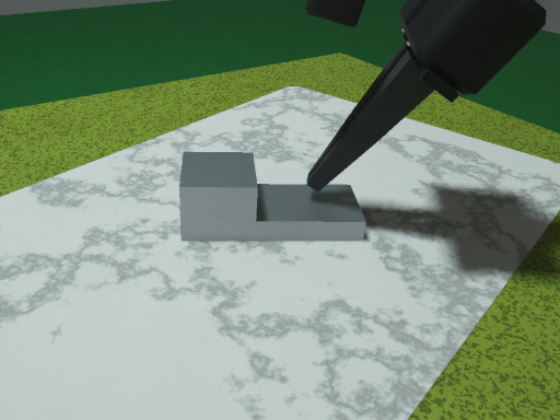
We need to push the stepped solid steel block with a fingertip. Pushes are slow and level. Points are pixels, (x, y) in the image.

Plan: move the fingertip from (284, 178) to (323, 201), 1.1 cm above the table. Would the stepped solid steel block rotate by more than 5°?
Yes
